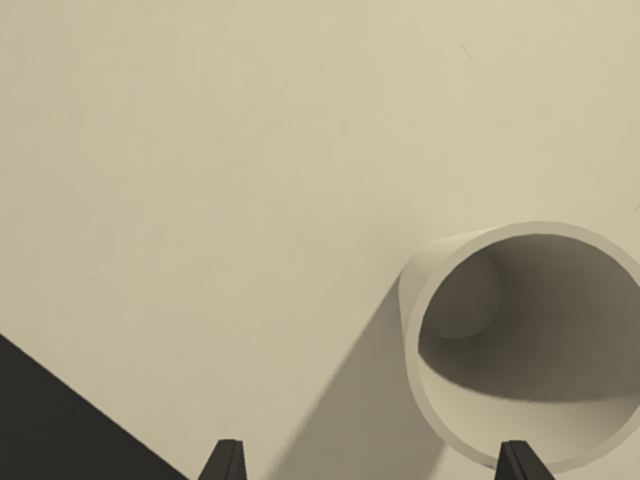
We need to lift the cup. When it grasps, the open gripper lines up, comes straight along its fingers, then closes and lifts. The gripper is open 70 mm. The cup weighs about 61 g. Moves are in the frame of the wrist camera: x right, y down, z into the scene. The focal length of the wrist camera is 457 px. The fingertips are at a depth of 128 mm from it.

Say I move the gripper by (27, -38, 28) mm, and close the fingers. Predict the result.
It's held firmly, and lifts cleanly.

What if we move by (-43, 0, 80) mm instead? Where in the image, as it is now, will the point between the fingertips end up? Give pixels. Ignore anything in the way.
(255, 377)
